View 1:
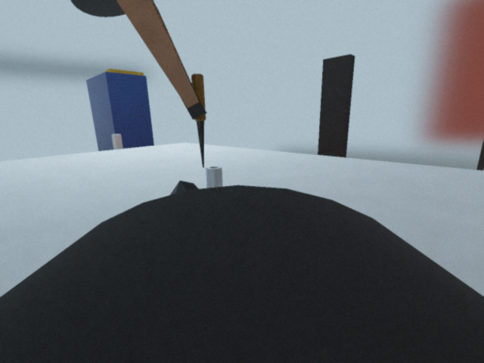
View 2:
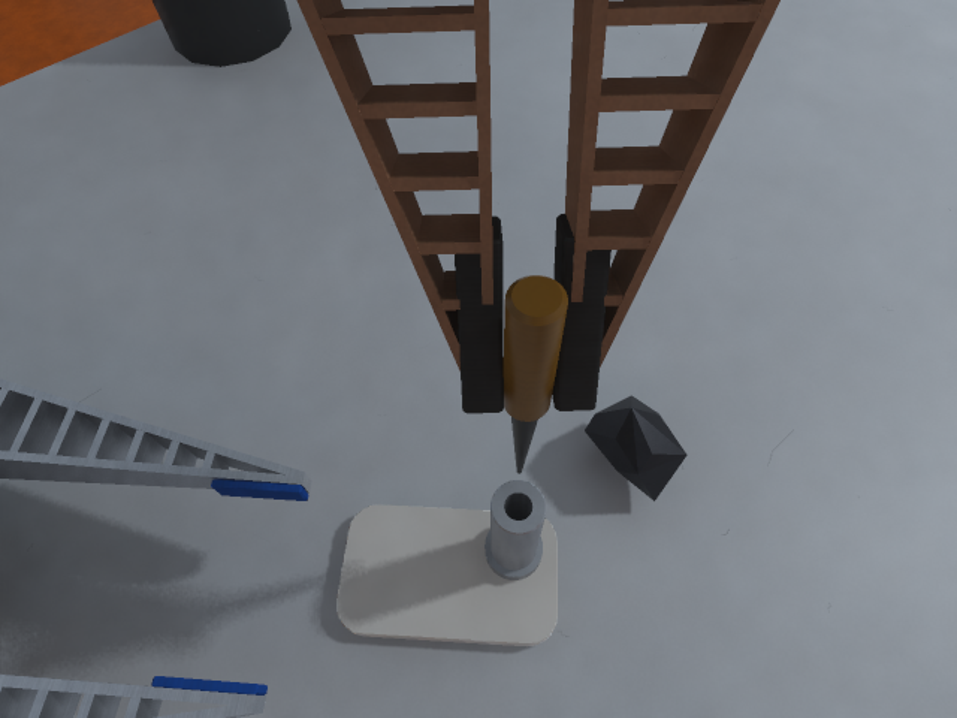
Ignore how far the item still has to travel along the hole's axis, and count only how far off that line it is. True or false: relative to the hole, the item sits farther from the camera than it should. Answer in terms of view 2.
True
